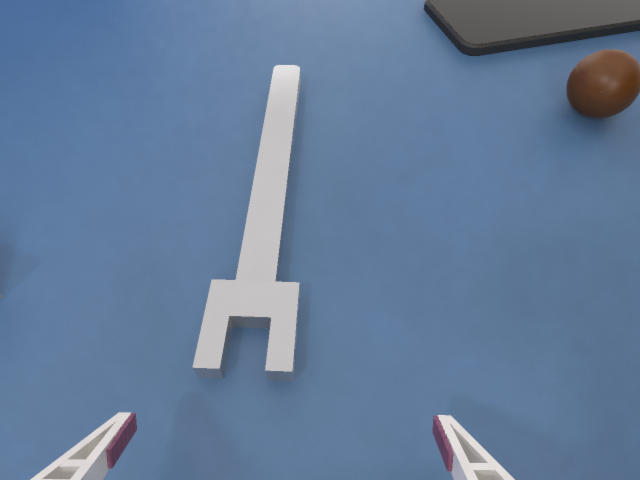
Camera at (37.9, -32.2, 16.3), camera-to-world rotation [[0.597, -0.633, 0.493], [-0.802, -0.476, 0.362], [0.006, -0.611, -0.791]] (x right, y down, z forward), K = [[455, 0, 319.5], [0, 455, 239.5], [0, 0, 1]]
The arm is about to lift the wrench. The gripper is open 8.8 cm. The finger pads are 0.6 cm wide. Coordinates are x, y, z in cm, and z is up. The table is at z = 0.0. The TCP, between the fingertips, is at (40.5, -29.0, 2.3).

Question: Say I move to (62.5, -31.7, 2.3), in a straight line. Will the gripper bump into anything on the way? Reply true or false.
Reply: false

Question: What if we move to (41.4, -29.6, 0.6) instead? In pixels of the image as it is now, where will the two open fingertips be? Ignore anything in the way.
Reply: (187, 425) and (452, 427)

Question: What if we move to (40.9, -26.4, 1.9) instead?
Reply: (97, 364) and (364, 367)
